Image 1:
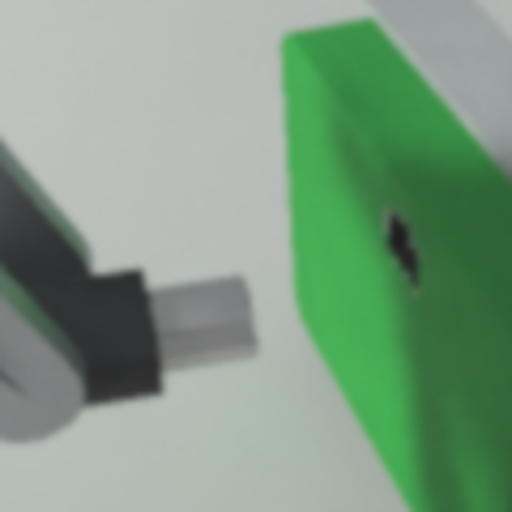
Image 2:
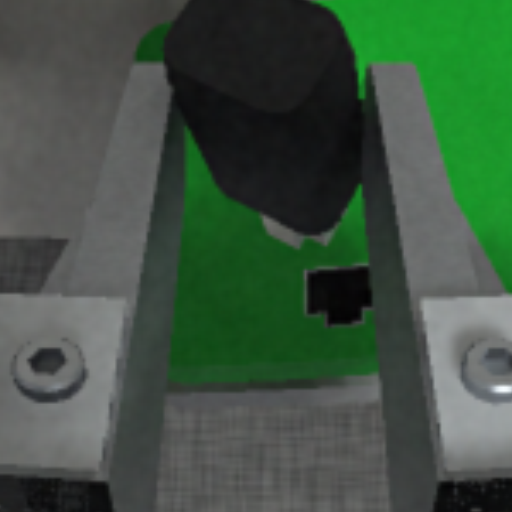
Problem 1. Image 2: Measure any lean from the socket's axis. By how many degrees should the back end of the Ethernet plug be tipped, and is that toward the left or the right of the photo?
9°, toward the left.
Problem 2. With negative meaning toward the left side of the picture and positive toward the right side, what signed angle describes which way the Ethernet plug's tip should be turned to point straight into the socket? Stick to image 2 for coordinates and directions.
+9°
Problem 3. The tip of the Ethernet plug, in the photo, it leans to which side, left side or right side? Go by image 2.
left
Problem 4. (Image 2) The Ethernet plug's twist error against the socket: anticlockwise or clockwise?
The twist error is clockwise.
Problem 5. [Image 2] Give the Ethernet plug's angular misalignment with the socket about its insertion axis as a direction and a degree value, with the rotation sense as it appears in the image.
clockwise 30 deg
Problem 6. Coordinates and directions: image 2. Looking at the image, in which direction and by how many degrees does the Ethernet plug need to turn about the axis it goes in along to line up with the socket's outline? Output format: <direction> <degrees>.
counterclockwise 30
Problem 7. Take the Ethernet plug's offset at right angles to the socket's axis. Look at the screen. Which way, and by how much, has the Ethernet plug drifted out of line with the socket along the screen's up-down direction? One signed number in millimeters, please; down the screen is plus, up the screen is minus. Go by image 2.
-5.5 mm
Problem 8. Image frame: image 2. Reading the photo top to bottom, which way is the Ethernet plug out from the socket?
Toward the top
